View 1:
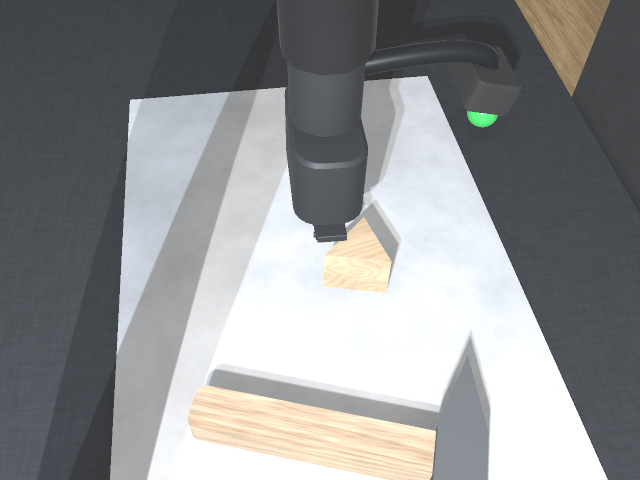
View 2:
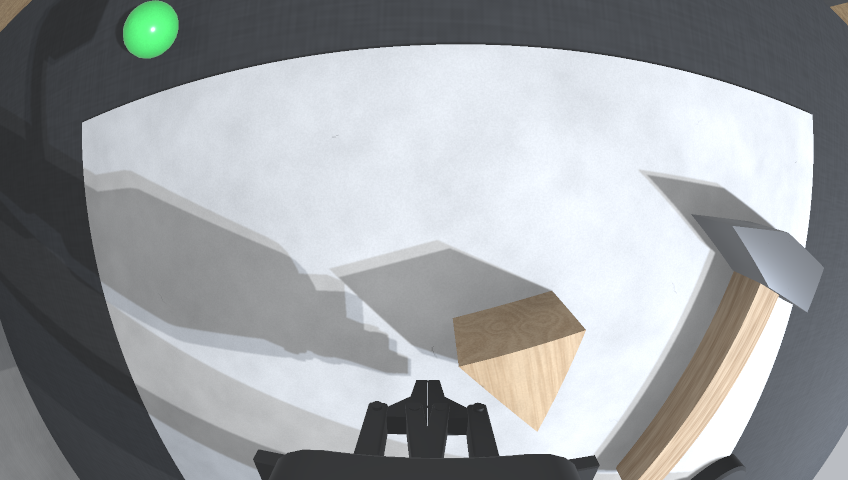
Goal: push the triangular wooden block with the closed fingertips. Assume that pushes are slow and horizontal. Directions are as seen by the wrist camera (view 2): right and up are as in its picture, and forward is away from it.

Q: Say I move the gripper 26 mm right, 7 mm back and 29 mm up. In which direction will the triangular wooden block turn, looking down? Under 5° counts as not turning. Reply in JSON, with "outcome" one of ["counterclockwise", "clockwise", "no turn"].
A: {"outcome": "clockwise"}
